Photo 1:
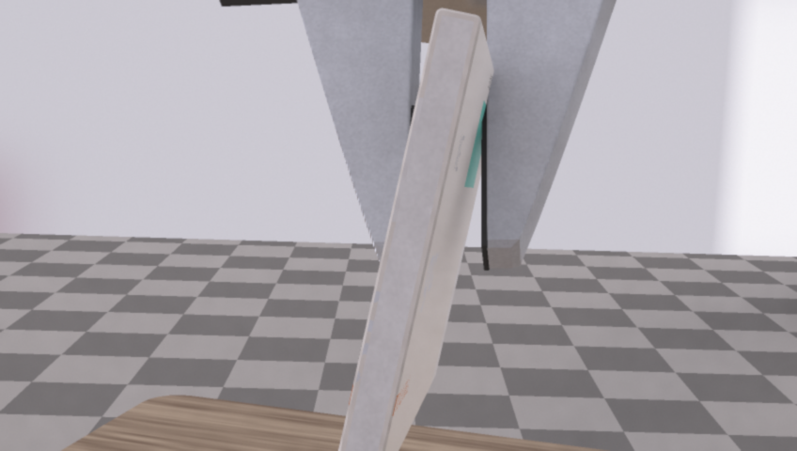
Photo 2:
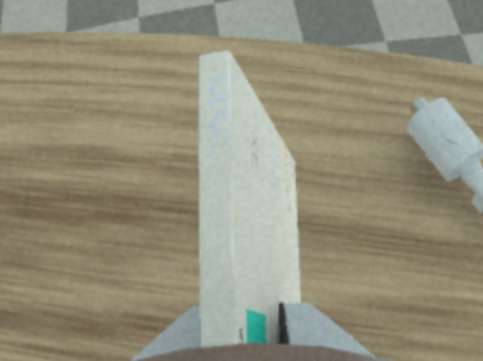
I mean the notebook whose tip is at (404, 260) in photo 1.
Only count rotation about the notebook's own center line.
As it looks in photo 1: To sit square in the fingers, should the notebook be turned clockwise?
No

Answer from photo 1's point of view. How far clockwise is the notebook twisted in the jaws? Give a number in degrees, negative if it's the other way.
14

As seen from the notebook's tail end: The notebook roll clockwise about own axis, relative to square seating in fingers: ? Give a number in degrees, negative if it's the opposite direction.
-14
